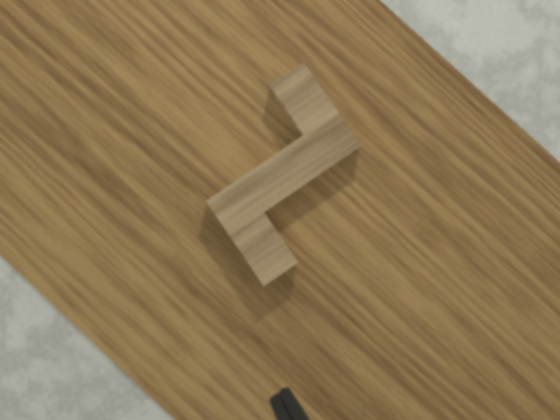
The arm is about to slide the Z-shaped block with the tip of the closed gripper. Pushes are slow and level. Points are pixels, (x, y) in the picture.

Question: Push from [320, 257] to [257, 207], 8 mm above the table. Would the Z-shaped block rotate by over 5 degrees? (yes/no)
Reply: yes
